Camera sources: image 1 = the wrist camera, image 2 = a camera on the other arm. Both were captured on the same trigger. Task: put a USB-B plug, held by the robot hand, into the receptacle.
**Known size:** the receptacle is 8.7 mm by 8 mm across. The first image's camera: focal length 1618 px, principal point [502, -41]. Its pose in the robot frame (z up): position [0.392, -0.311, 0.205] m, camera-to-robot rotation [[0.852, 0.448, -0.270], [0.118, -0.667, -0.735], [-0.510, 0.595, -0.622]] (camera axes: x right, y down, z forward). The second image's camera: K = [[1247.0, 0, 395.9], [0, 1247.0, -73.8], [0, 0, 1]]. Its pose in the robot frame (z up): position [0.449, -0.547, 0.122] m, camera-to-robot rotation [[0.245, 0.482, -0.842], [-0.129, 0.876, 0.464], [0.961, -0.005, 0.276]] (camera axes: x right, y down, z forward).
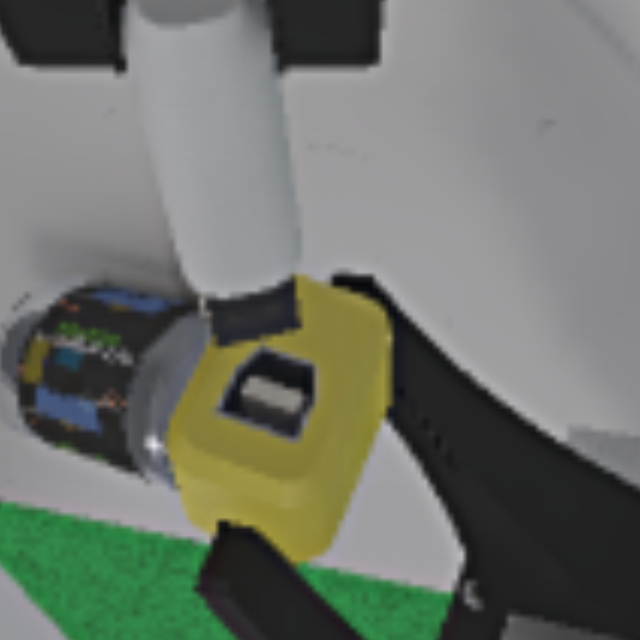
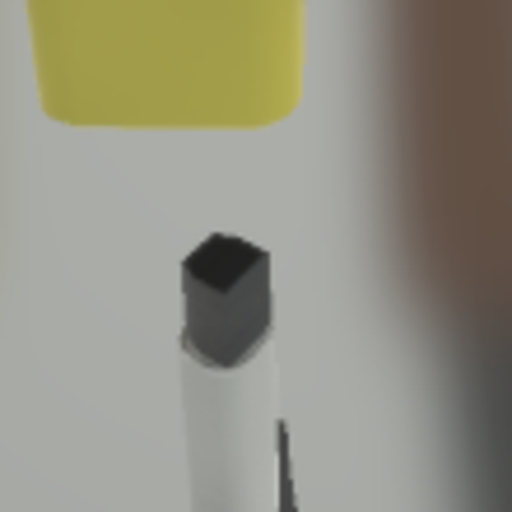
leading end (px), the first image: [252, 305]
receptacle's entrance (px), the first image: [272, 390]
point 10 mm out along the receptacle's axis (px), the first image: [267, 353]
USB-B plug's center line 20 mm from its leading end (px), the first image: [231, 201]
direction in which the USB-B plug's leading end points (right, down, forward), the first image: [-0.03, 0.61, 0.79]
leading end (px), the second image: [221, 259]
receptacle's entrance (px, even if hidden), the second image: [197, 83]
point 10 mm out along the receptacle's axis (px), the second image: [202, 160]
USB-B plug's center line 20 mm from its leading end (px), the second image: [228, 378]
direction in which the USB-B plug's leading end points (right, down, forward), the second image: [0.03, -0.85, -0.52]
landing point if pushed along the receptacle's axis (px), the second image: [212, 82]
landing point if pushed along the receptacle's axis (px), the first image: [265, 403]
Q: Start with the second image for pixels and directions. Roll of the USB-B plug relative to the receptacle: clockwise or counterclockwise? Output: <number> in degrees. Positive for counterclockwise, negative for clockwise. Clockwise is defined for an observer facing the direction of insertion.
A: 35
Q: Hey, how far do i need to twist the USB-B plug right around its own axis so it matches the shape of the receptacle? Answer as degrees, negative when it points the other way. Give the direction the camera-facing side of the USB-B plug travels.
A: 35
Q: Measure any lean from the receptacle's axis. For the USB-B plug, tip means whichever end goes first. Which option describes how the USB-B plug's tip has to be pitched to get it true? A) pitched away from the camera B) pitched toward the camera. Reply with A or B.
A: A
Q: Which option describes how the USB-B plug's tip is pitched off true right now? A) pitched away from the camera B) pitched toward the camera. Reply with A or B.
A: B
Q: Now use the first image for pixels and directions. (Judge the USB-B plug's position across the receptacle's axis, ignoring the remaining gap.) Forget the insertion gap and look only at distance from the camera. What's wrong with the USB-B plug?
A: Too close to the camera.
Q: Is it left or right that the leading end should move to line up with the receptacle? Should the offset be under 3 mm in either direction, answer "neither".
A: neither
